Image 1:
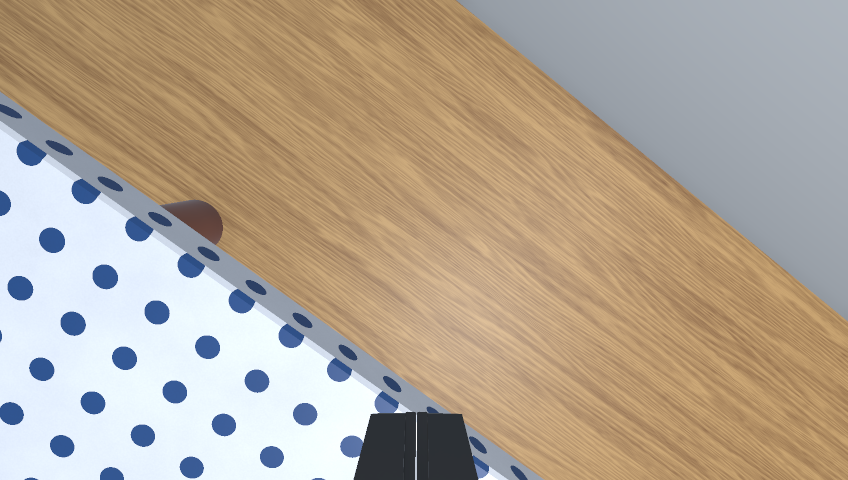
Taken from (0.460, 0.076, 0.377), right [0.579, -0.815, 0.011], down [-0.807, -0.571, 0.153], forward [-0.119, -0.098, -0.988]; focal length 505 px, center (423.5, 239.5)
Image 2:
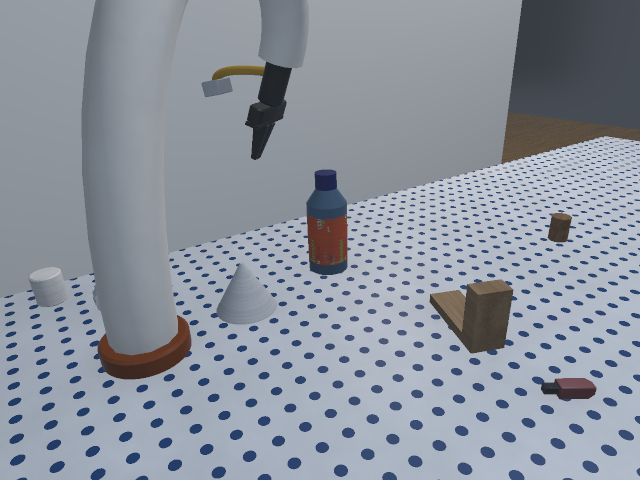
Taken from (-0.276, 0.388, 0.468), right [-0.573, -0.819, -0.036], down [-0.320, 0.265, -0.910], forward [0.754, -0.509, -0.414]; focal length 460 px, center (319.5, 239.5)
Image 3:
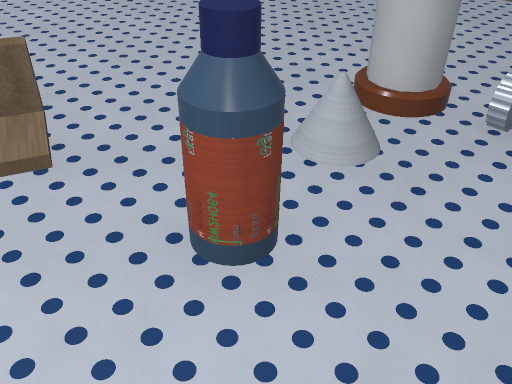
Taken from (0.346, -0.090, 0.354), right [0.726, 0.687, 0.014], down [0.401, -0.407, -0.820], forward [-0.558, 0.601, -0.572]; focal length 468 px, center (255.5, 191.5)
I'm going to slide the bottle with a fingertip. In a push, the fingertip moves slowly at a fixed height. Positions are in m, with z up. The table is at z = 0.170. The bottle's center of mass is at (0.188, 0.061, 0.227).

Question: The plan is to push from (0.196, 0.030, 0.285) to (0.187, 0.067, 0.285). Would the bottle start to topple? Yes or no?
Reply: Yes
